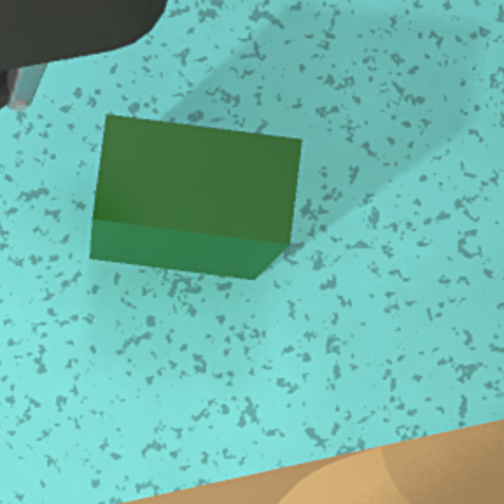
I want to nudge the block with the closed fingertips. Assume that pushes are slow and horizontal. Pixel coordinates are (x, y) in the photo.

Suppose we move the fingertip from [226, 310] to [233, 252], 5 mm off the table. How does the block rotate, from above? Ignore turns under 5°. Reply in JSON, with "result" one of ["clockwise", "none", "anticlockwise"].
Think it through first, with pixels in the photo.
In the photo, it goes mostly up.
The center of mass is at [186, 204]. Projected to the push's height, it's at [178, 222].
The push's line passes right of the center of mass.
Pushing up, right of the center of mass, turns it counterclockwise.
Answer: {"result": "anticlockwise"}
